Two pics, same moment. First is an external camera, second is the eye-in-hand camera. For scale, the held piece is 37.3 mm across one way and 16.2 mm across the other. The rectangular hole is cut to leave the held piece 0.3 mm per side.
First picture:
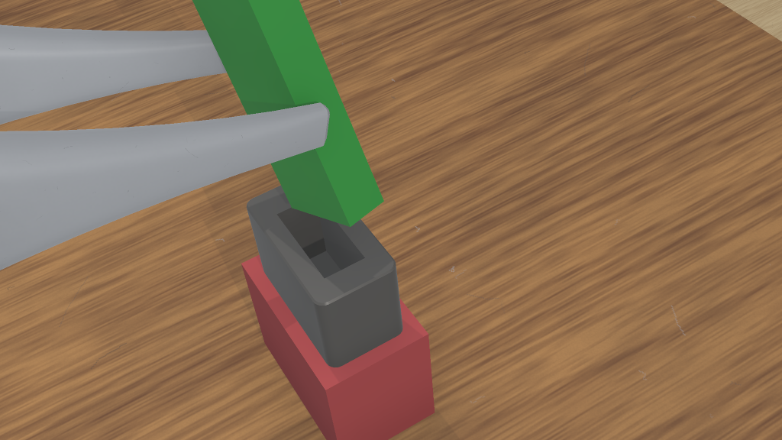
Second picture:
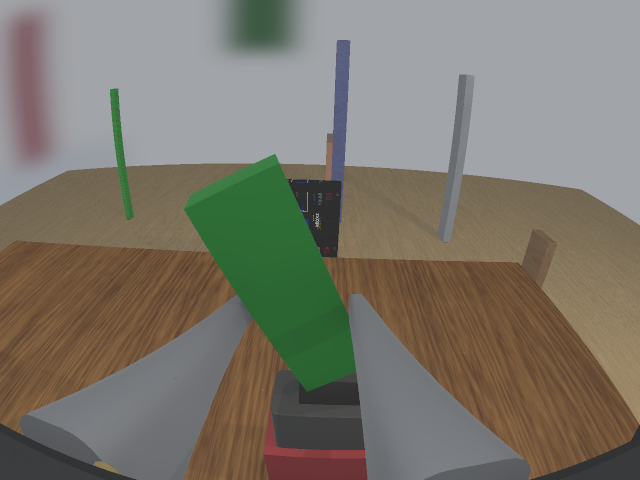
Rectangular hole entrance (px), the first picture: (319, 235)
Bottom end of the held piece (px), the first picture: (336, 204)
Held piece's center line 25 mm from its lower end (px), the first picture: (309, 145)
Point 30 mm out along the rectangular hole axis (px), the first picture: (308, 177)
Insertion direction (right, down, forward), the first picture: [0.08, 0.68, 0.73]
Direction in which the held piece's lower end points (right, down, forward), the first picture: [0.34, 0.81, 0.47]
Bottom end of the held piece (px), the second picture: (335, 368)
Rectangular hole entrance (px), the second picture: (331, 393)
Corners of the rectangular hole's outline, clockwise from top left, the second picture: (298, 380), (364, 382), (366, 405), (296, 403)
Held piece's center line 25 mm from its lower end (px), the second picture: (319, 340)
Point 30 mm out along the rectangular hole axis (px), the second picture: (335, 357)
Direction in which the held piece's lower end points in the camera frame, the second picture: [0.35, 0.80, 0.49]
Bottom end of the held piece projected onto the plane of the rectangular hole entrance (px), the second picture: (333, 382)
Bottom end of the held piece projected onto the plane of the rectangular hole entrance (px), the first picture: (340, 228)

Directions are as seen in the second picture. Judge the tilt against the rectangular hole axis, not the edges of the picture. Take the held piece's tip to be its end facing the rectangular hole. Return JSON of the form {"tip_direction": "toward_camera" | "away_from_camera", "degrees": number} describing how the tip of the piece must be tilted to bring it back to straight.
{"tip_direction": "toward_camera", "degrees": 7}

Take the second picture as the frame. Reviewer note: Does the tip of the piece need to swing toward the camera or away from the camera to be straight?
The tip needs to swing 7° toward the camera.

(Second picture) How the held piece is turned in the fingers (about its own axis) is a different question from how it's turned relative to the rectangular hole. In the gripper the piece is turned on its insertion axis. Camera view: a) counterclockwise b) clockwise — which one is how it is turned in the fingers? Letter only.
a

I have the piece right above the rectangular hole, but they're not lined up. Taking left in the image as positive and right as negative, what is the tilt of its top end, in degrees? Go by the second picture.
22°

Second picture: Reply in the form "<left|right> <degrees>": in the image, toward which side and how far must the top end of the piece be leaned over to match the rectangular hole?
right 22

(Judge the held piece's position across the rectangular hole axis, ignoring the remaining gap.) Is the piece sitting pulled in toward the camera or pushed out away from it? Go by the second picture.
Pushed out away from the camera, 8.1 mm.

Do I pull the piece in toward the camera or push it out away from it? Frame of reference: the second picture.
Pull it in toward the camera, 8.1 mm.

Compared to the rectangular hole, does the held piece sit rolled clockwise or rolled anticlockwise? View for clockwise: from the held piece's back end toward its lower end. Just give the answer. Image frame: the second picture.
Anticlockwise

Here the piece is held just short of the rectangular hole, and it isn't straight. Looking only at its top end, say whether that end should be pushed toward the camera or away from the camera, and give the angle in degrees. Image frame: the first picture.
Toward the camera, 19°

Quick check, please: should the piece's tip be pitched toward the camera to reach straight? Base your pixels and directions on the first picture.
No

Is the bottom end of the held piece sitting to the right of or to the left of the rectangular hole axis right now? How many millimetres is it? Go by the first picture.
8.0 mm right

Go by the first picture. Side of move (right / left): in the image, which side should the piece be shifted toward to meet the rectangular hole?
Left
